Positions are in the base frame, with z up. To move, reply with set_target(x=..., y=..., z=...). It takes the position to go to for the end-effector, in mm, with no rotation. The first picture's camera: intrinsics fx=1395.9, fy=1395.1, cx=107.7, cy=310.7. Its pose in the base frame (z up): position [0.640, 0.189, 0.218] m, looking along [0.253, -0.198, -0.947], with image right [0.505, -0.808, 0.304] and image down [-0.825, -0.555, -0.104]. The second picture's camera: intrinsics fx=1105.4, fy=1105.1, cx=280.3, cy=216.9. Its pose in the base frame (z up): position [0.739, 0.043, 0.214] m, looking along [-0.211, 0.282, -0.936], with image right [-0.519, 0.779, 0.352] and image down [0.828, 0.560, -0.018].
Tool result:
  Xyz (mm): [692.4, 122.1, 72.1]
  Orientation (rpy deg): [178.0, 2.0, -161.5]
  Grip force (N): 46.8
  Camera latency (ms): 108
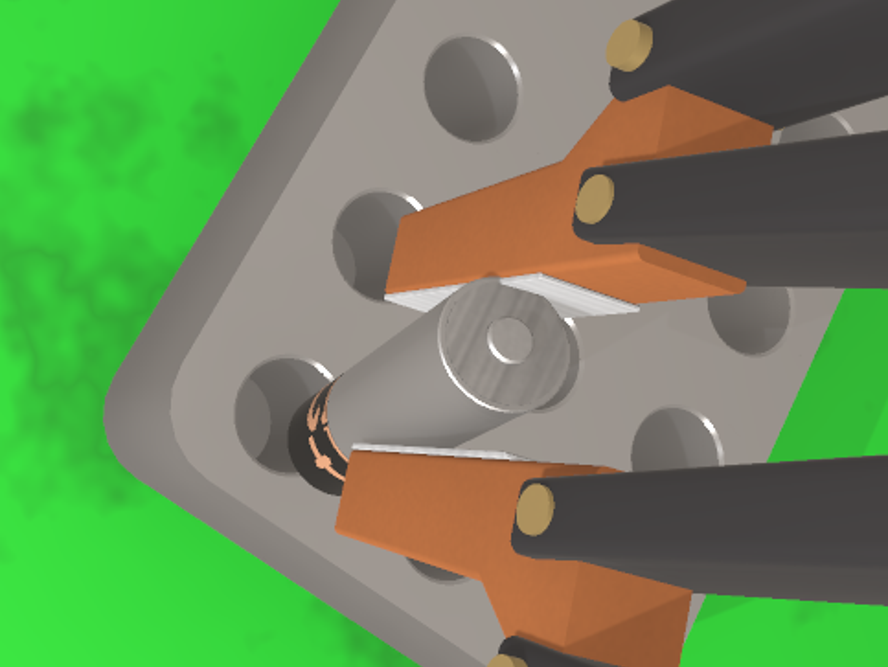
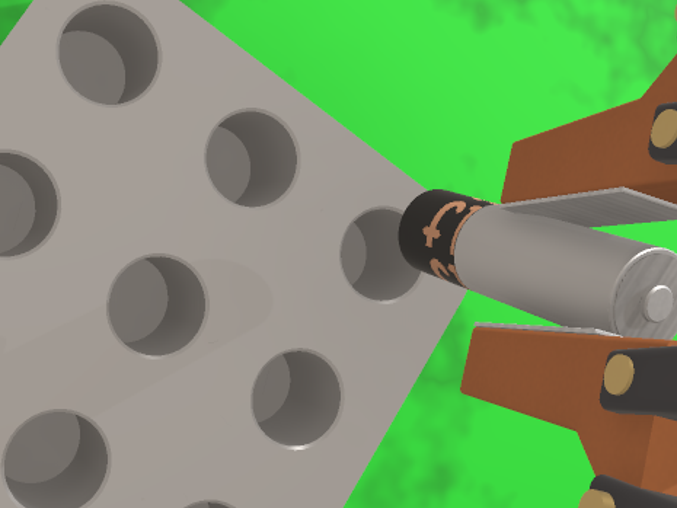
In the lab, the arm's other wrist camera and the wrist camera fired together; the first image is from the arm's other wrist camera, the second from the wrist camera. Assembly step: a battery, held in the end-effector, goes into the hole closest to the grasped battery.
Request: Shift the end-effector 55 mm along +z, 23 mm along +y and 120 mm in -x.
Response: set_target(x=572.4, y=145.1, z=127.1)

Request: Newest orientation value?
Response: [178.0, 2.0, -161.5]

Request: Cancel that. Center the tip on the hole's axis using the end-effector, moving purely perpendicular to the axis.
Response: set_target(x=696.6, y=123.7, z=72.1)
